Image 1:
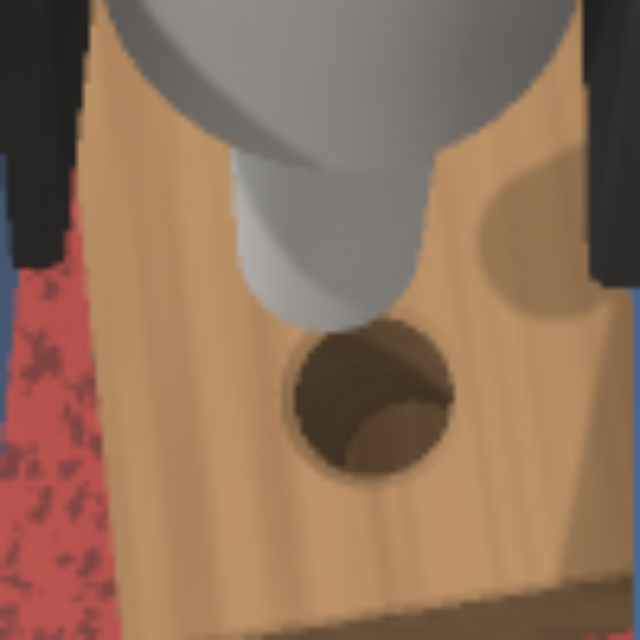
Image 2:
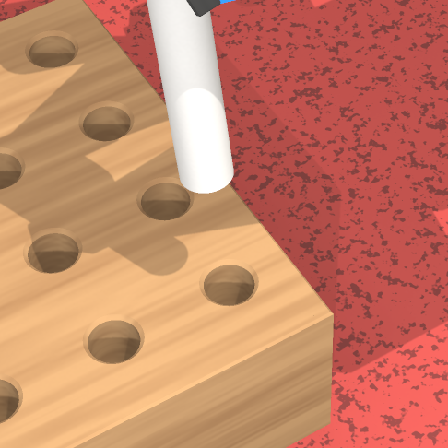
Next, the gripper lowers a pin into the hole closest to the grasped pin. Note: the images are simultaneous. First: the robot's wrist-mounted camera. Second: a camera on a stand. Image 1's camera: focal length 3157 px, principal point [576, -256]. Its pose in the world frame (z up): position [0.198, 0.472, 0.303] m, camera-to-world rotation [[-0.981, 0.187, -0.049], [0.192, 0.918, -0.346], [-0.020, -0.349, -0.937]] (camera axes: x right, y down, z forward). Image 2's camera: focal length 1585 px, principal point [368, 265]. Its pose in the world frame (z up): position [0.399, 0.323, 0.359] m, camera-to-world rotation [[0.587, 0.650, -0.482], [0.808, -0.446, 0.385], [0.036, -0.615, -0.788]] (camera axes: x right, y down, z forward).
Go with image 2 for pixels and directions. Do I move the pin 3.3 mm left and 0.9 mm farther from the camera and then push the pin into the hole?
No. That move goes the wrong way. Tilt the pin's tail end 4 deg right and 5 deg closer to the camera, pivoting on its lower end. Shift the pin 3.3 mm right and 0.9 mm farther from the camera. Then slide it straight in.
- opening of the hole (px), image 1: [372, 394]
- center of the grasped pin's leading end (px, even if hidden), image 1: [329, 243]
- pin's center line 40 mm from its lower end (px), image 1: [337, 50]
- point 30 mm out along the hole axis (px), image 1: [334, 320]
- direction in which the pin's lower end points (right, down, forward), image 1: [-0.08, 0.38, 0.92]
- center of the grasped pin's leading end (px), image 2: [207, 176]
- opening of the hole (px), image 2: [229, 282]
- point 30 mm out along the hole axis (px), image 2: [224, 195]
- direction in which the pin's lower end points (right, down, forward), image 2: [0.04, 0.67, 0.74]
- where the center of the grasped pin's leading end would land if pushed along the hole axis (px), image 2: [214, 286]
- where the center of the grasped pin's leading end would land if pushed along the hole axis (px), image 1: [377, 347]
